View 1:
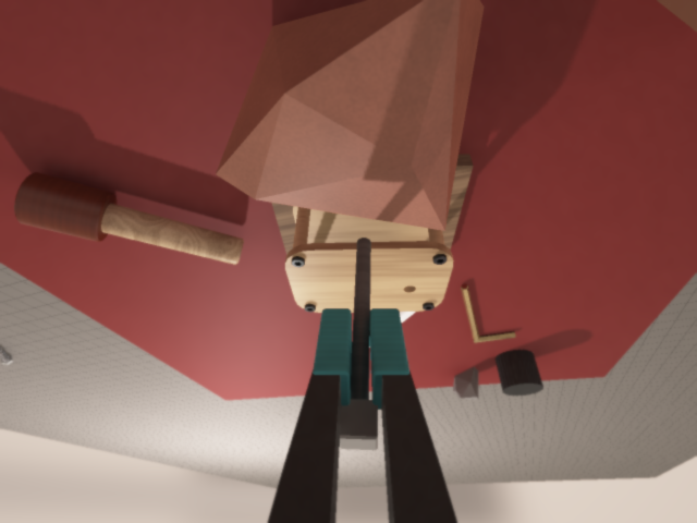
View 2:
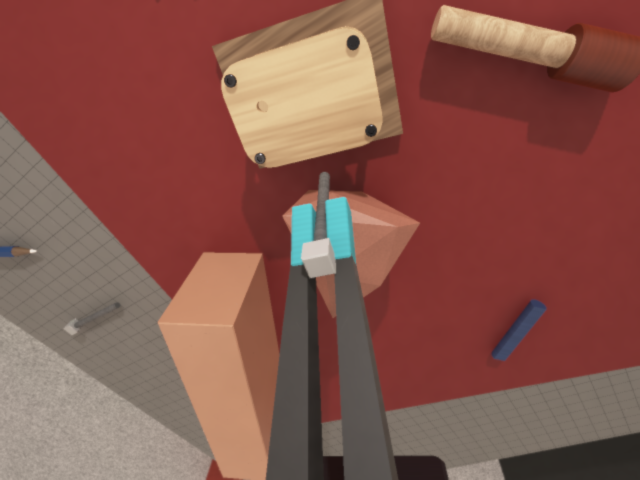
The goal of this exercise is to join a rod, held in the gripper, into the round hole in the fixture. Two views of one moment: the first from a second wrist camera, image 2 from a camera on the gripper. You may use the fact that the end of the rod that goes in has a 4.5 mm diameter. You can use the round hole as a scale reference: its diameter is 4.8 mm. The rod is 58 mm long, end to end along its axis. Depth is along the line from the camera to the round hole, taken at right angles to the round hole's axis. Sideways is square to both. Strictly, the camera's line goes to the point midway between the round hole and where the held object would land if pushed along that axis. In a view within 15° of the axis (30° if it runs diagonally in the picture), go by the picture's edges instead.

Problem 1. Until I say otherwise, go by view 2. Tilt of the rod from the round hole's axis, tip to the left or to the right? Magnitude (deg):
Left, 5°
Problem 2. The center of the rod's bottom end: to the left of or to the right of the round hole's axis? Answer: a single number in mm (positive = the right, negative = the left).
35.8
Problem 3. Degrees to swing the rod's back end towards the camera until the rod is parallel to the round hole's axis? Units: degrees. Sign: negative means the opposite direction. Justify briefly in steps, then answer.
Tip at [324, 176]
50 mm back along its center line: [319, 249]
If it were straight, that would be at [311, 239]
The difference has a component of 4.8 px further from the camera
At about 2.69 px/mm, that's 4.8 / 2.69 = 1.8 mm
Its back end leans asin(1.8 / 50) = 2° that way, so its tip points nearer to the camera
Final answer: 2
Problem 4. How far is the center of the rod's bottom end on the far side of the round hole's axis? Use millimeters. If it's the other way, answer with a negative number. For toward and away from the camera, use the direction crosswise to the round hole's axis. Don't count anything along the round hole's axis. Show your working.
View 2: tip at [324, 176], round hole at [262, 106]
View 1: tip at [364, 242], round hole at [409, 289]
Let g be the gap along the axis, d the offset away from view 2's camera, and s the offset to the right in view 2
s ≈ 35.8 mm
In view 2 it looks -0.7 mm out along the axis: 0.32 g + 0.88 d - 0.35 s = -0.7
In view 1 it looks -15.6 mm out along the axis: 0.85 g - 0.33 d - 0.42 s = -15.6
Solving: g = 4.0 mm, d = 12.0 mm
Final answer: 12.0
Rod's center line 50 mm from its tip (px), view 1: [359, 403]
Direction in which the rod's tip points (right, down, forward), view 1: [0.05, -0.75, 0.67]
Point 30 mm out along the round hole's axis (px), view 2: [241, 127]
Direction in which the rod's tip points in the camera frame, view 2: [0.04, -0.60, 0.80]
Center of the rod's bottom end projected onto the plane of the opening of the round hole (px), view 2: [325, 173]
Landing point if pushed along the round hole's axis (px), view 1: [363, 233]
